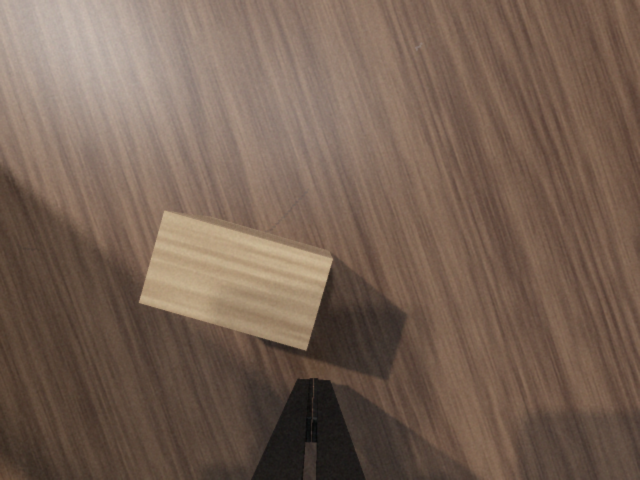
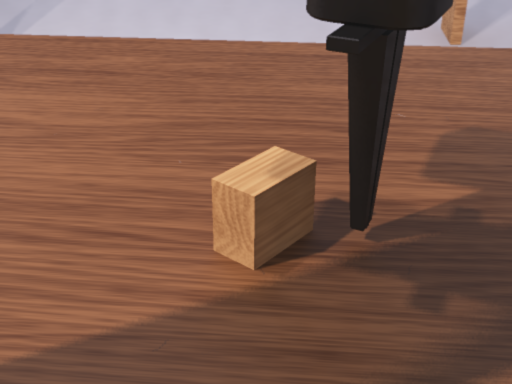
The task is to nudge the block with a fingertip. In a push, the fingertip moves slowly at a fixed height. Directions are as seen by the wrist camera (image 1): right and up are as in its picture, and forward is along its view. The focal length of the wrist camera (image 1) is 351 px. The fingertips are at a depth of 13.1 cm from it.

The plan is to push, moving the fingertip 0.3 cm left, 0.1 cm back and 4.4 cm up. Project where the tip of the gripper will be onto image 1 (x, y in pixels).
(304, 269)

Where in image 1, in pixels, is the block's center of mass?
(250, 272)

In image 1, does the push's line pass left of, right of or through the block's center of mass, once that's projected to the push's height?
Right of it

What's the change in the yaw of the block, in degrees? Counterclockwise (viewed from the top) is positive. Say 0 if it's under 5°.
36
